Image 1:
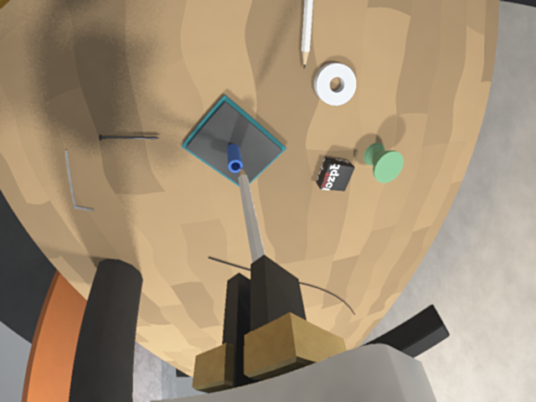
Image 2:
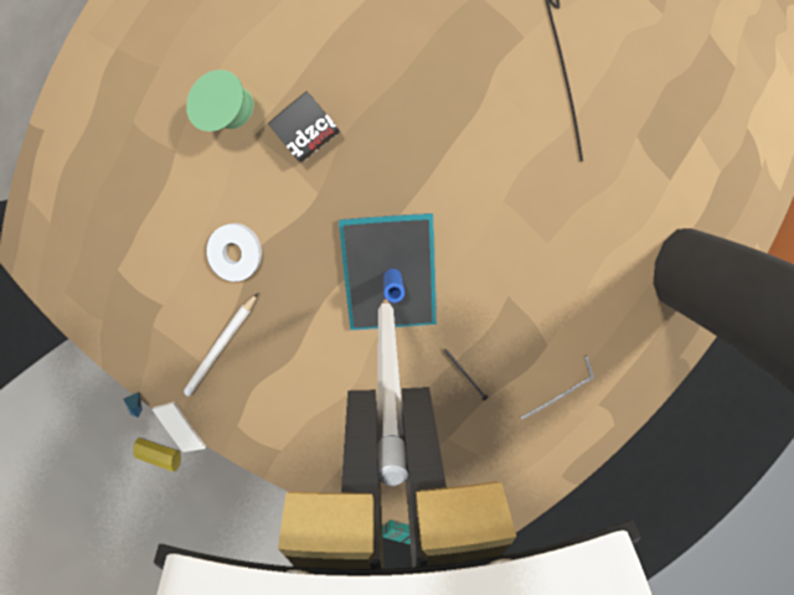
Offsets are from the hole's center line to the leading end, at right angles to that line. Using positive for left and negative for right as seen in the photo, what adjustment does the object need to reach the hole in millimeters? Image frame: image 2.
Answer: -5.2 mm
